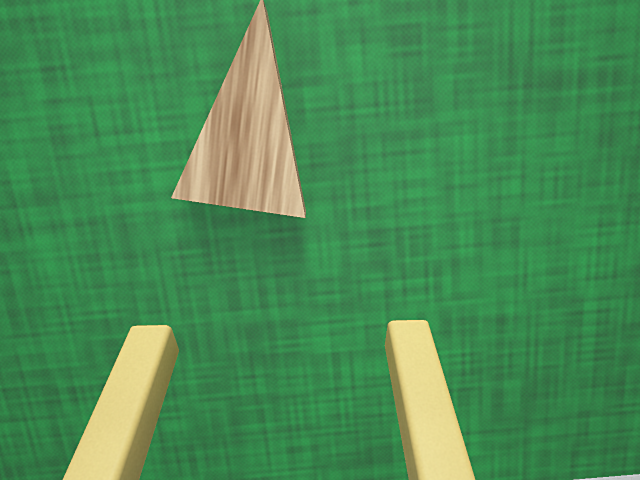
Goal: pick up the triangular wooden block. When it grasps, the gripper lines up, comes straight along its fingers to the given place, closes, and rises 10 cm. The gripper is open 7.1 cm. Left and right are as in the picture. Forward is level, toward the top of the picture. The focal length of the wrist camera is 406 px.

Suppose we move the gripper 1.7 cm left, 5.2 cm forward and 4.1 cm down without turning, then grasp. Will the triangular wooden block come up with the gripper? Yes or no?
Yes

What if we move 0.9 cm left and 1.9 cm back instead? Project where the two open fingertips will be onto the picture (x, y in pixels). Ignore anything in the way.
(154, 387) and (358, 382)

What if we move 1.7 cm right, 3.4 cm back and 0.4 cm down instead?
(233, 418) and (425, 413)

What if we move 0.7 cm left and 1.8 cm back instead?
(159, 386) and (363, 381)

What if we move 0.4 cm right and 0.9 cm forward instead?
(187, 313) and (399, 308)

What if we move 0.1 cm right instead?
(178, 337) and (388, 333)

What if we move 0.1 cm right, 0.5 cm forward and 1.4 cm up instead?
(164, 342) and (398, 337)

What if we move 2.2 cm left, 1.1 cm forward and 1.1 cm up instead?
(90, 320) and (322, 316)
